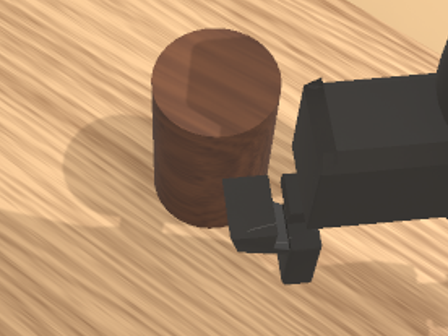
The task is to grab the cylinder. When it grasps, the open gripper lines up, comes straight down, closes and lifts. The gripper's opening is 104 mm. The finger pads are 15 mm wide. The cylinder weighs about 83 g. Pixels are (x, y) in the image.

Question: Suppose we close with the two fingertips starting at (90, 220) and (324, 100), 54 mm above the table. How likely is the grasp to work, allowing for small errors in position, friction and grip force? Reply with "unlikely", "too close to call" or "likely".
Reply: too close to call
